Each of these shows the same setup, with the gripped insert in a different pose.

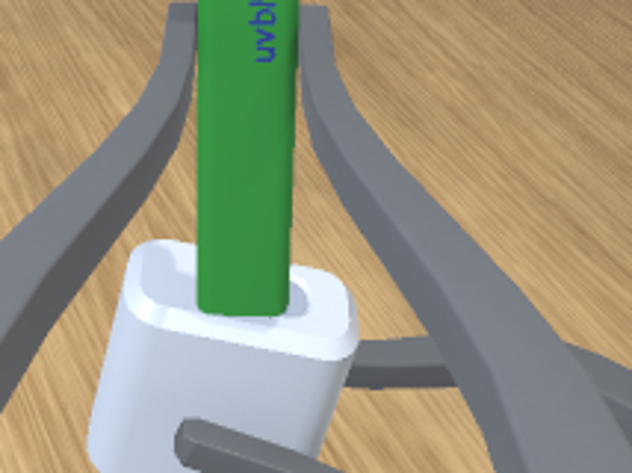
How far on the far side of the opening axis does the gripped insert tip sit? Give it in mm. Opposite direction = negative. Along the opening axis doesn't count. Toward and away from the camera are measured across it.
-5

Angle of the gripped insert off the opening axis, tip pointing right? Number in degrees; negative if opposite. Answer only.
12
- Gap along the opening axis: 2 mm

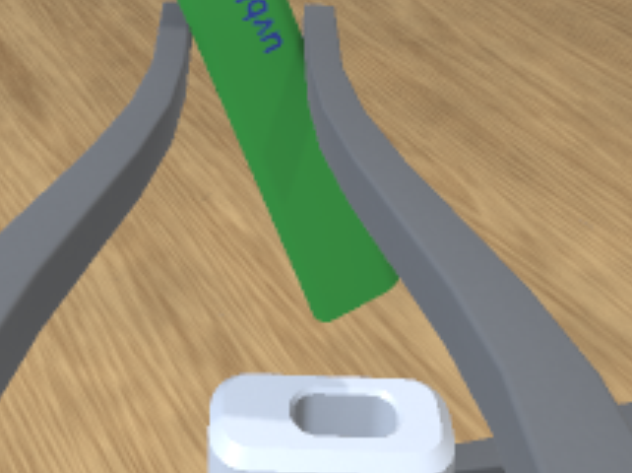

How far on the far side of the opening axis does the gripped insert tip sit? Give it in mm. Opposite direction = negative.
2

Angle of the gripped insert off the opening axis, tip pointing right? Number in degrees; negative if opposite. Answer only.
22
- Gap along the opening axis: 22 mm

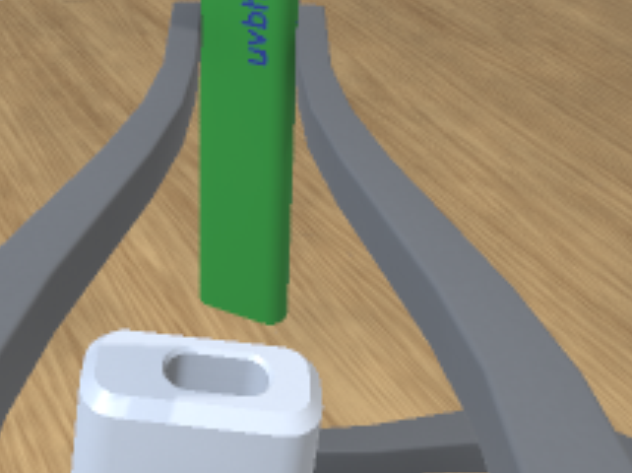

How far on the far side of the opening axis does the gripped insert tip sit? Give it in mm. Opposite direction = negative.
0

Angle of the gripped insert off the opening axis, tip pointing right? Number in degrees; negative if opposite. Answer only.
5
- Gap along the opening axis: 13 mm

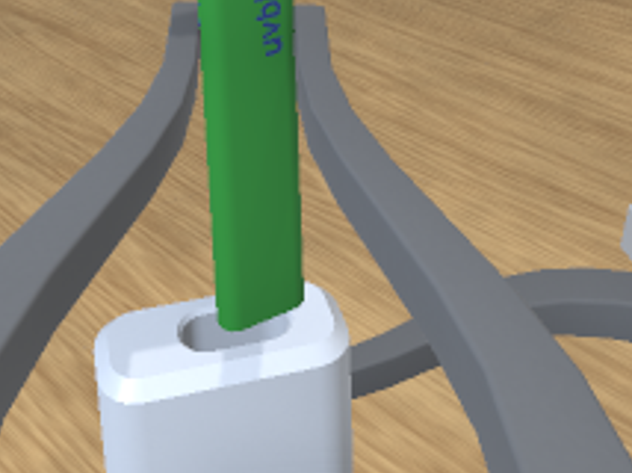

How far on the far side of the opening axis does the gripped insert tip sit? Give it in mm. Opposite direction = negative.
3

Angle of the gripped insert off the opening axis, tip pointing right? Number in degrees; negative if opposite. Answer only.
0
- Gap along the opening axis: 0 mm
